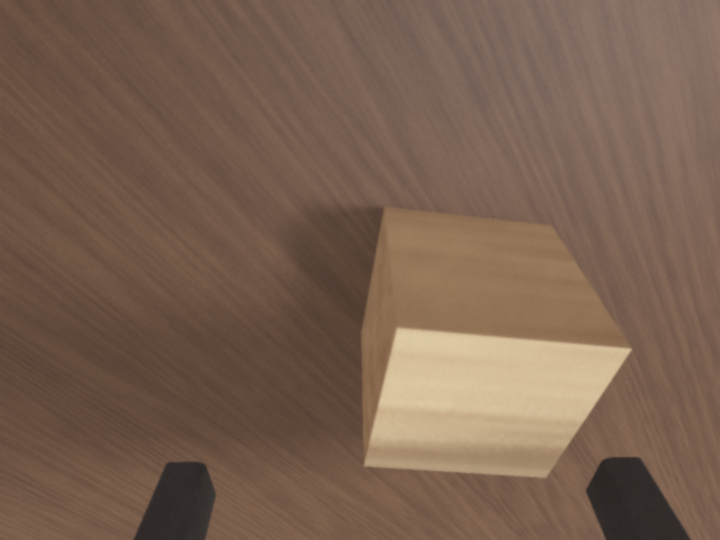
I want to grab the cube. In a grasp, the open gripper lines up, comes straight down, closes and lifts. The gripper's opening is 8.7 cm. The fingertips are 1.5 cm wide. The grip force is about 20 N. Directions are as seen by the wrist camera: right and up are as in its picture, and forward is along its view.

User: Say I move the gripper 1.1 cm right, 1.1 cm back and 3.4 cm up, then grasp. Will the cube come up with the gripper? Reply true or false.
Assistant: true

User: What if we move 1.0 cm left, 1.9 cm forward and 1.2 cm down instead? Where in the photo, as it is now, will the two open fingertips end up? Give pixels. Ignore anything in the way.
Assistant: [196, 494] and [519, 491]

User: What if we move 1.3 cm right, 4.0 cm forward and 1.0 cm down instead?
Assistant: [291, 455] and [570, 452]

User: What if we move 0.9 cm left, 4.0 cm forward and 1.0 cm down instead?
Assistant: [222, 454] and [501, 451]
